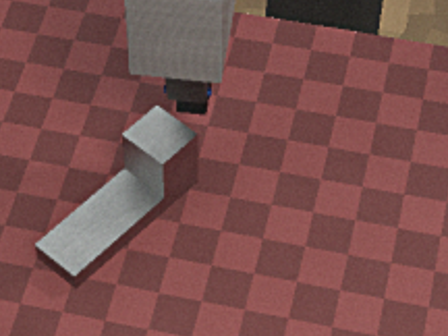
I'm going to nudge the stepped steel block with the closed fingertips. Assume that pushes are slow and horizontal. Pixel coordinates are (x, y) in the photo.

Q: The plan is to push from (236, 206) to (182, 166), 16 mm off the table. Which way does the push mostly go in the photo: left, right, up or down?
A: left

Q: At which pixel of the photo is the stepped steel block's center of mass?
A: (135, 188)

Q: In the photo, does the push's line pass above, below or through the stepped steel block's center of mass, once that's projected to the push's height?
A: Above it

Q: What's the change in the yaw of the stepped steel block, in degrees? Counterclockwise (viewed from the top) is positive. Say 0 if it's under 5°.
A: 18
